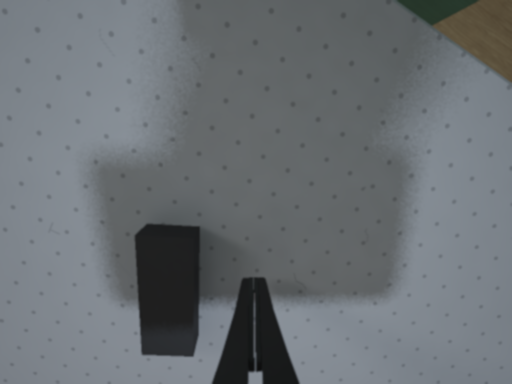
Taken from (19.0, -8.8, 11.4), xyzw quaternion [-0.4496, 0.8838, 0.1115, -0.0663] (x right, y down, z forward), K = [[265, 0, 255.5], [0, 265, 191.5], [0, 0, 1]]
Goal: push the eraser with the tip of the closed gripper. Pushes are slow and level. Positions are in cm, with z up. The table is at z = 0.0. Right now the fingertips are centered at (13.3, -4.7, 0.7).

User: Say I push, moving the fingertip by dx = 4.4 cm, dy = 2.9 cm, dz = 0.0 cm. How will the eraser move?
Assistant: It slides, and turns counterclockwise by about 45° (seen from above).
